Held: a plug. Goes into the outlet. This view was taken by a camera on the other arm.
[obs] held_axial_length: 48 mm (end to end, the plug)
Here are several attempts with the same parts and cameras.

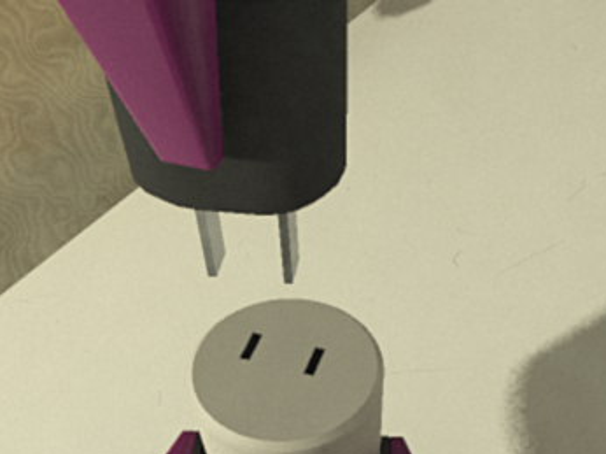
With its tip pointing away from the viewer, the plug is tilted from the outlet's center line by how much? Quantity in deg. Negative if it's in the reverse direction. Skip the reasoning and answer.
-2
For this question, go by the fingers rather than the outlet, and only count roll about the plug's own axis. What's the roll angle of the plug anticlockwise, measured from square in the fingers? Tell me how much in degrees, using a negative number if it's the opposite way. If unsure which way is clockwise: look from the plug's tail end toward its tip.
+10
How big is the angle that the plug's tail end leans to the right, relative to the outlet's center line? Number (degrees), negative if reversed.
+1
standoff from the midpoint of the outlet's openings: 19.0 mm

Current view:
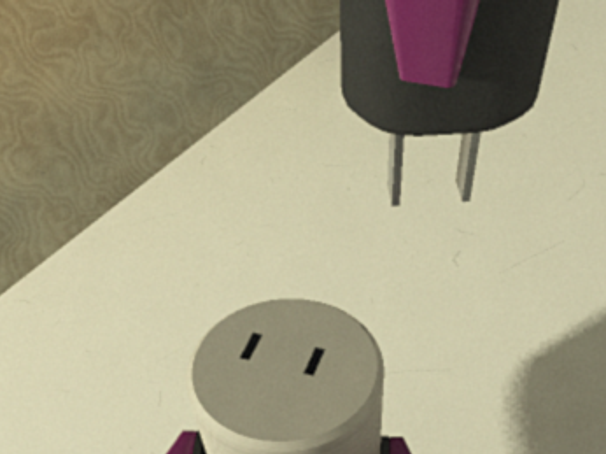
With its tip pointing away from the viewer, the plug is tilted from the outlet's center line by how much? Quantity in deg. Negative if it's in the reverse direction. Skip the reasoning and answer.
0
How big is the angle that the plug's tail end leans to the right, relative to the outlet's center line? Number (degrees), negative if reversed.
0
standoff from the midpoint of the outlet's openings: 19.4 mm

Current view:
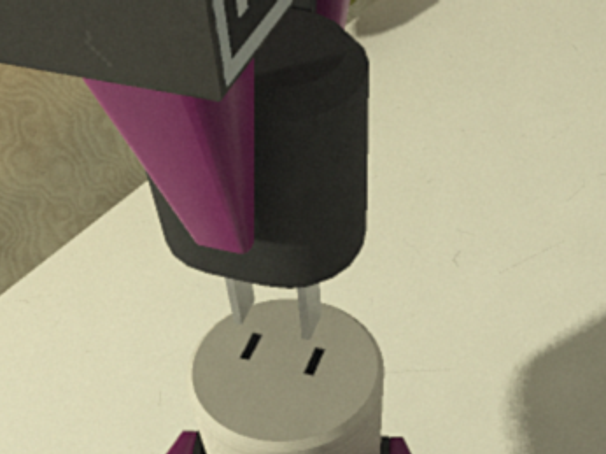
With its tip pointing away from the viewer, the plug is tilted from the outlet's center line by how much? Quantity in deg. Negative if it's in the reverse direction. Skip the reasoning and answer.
0
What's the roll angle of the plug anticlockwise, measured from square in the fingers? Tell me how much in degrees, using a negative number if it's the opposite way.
0
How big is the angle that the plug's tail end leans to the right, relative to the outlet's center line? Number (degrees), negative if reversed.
0
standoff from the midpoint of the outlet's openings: 8.9 mm

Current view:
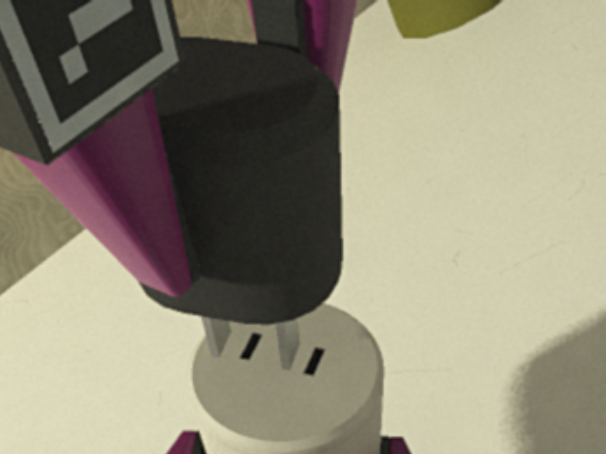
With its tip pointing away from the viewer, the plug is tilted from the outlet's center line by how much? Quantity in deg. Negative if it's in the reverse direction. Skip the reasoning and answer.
0
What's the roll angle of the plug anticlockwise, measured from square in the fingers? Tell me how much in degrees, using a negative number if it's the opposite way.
+17
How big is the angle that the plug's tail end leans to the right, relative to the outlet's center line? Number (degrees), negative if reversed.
0
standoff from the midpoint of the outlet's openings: 7.3 mm

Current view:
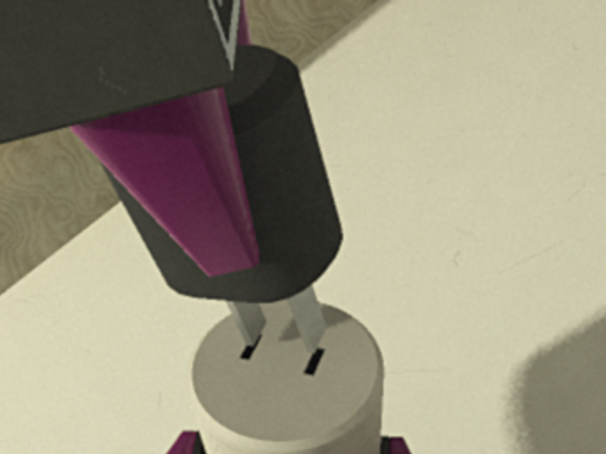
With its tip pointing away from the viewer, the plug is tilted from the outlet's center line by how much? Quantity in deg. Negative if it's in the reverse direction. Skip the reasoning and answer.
-5
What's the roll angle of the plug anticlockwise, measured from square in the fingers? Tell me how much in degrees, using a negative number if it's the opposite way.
-24
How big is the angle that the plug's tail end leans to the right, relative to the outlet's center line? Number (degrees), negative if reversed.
-12
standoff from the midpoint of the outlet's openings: 2.9 mm

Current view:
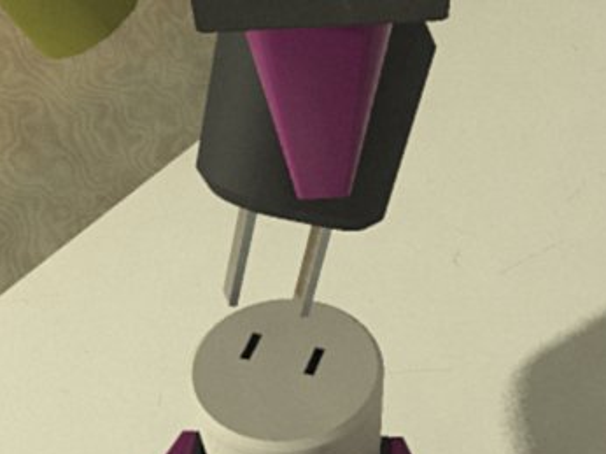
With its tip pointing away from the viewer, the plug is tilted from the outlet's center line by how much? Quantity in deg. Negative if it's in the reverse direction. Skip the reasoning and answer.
-22
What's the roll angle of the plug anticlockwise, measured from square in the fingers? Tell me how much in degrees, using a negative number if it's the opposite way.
+5
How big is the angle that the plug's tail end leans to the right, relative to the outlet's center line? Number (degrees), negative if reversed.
+20
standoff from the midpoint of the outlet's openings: 11.9 mm

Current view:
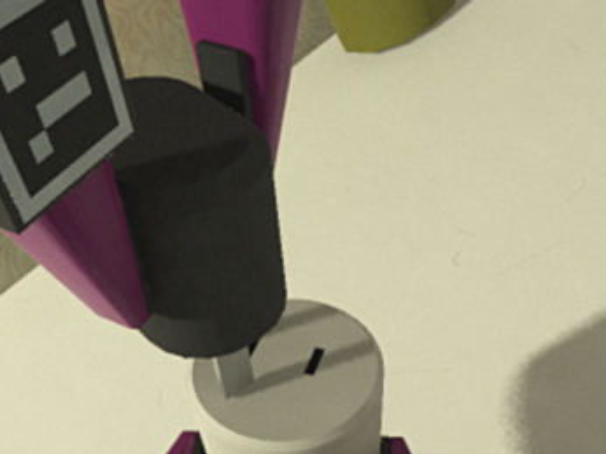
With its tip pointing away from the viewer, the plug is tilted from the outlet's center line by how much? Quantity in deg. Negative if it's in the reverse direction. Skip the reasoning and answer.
0
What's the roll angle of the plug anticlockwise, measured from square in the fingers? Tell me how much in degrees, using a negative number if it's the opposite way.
-20
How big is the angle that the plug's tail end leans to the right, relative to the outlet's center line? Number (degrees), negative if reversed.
0
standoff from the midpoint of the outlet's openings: 0.4 mm

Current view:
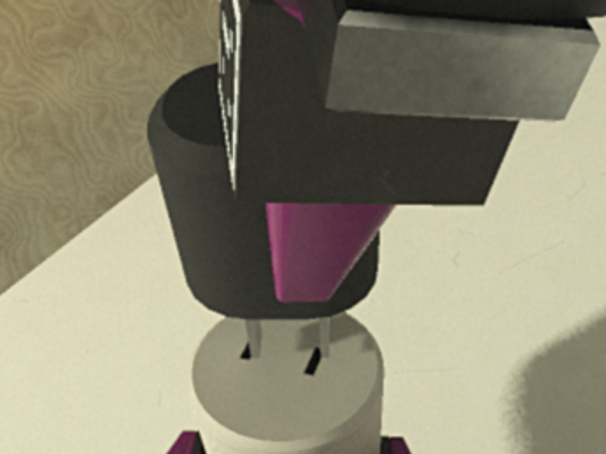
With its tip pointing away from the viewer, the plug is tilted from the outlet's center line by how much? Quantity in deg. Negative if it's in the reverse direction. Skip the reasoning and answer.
+1
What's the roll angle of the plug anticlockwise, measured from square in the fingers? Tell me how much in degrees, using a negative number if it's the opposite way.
-10
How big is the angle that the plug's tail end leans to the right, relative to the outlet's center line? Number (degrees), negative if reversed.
0
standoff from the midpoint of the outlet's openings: 2.1 mm
